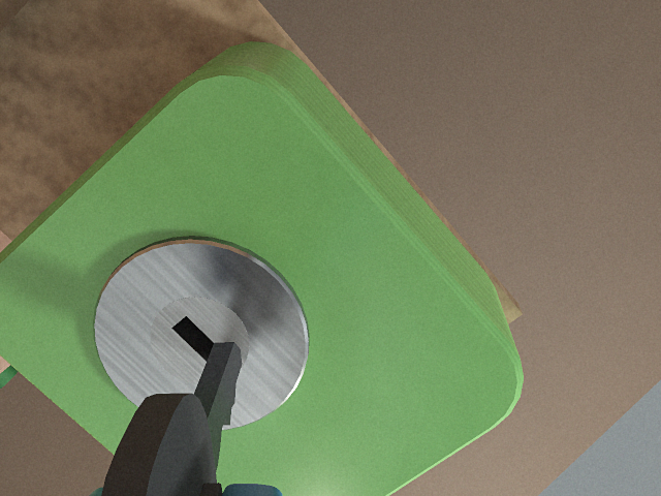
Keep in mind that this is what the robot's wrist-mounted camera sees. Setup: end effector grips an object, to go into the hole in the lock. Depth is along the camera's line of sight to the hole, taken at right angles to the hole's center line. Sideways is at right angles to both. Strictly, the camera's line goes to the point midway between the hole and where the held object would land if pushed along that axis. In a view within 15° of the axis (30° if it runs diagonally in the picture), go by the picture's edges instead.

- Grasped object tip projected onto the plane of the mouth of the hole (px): (231, 356)
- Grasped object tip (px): (231, 356)
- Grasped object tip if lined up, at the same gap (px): (199, 342)
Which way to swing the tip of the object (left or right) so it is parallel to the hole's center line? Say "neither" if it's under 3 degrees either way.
neither
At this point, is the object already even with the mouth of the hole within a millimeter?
Yes
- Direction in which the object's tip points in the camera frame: [0.05, -0.38, 0.92]
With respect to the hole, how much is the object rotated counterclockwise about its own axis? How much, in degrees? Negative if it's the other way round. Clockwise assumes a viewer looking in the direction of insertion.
-38
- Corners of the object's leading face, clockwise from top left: (220, 349), (240, 349), (242, 363), (222, 364)
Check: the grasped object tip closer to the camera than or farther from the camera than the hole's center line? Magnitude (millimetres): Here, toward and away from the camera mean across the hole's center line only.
0.4 mm farther
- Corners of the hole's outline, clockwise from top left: (171, 327), (186, 315), (227, 355), (212, 367)
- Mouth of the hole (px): (199, 341)
